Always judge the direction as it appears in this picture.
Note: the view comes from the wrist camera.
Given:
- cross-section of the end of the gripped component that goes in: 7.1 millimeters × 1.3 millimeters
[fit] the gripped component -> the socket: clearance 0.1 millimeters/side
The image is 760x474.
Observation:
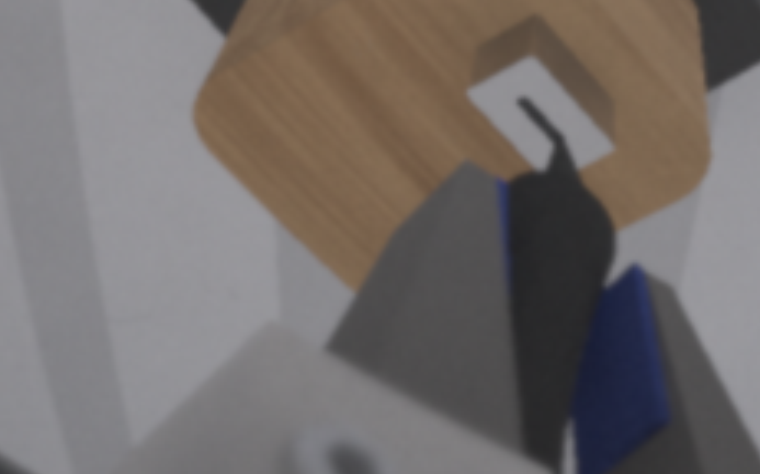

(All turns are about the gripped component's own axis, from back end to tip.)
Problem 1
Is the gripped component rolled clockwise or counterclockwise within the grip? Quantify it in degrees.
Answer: Clockwise, 29°
